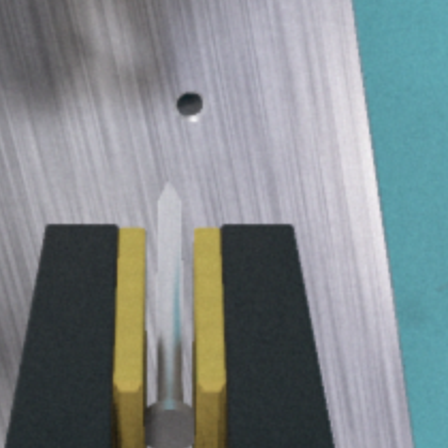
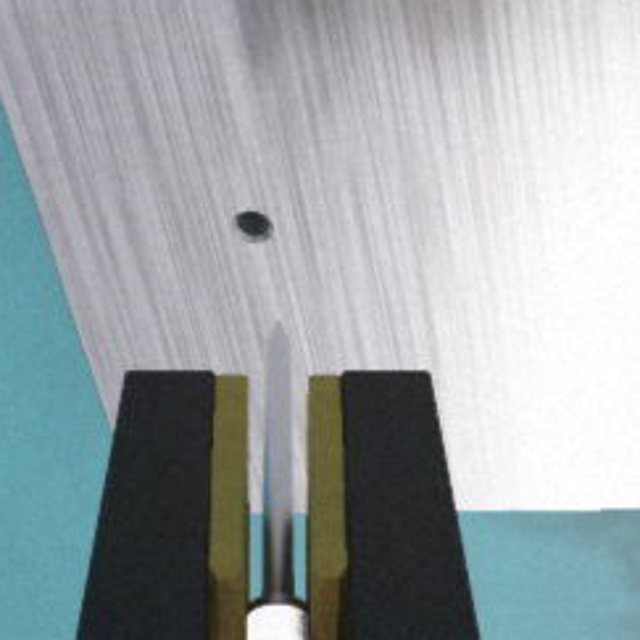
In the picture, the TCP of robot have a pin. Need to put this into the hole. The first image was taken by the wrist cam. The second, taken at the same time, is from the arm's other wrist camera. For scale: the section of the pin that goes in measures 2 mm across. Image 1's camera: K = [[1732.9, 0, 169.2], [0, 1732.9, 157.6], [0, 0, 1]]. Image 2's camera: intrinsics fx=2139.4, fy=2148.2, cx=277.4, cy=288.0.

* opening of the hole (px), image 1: [190, 106]
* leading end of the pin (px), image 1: [169, 181]
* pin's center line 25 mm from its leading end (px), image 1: [169, 384]
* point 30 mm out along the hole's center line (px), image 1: [245, 285]
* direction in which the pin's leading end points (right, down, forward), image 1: [0.00, -0.60, 0.80]
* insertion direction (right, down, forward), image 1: [-0.13, -0.49, 0.86]
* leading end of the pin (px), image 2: [277, 321]
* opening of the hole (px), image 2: [252, 227]
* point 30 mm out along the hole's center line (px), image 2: [186, 539]
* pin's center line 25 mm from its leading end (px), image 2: [277, 573]
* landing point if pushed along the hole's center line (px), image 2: [297, 217]
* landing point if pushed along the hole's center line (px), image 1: [153, 122]
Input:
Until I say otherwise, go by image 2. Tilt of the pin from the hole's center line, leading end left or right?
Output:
left
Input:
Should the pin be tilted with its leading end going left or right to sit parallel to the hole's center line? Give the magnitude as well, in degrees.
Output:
right, 6.4°
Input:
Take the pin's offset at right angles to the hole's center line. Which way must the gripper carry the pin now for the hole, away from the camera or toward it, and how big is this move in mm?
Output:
Away from the camera, 2 mm.
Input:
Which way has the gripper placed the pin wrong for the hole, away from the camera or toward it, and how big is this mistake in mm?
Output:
Toward the camera, 2 mm.
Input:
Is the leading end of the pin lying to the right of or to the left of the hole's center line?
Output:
right
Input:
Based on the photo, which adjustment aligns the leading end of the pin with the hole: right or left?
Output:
left
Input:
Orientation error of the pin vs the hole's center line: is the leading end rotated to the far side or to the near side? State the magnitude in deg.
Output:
far side, 8.5°
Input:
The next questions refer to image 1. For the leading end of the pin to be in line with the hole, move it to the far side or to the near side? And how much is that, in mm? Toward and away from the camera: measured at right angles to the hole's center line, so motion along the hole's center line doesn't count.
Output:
near side, 1 mm
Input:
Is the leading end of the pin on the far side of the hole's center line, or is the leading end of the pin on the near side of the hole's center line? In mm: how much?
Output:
far side, 1 mm
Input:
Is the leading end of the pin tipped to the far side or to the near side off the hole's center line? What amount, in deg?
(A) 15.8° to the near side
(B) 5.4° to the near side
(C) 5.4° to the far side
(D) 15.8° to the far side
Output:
B
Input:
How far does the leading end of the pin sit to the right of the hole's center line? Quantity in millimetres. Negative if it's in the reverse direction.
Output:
-4
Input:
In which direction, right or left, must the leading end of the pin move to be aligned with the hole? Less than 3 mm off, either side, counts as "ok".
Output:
right
